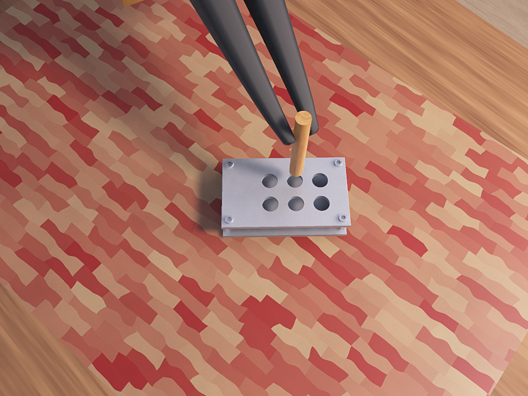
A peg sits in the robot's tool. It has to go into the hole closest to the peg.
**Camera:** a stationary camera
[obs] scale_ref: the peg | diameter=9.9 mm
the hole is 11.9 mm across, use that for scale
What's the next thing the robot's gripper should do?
It's lined up and straight, so slide it straight in.
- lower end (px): (296, 170)
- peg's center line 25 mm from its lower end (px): (298, 153)
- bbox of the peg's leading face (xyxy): [289, 164, 302, 176]
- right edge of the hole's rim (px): (302, 181)
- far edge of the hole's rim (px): (295, 173)
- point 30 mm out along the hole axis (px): (297, 161)
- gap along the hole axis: 16 mm
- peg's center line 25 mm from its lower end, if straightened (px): (298, 153)
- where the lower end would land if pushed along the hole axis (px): (294, 180)
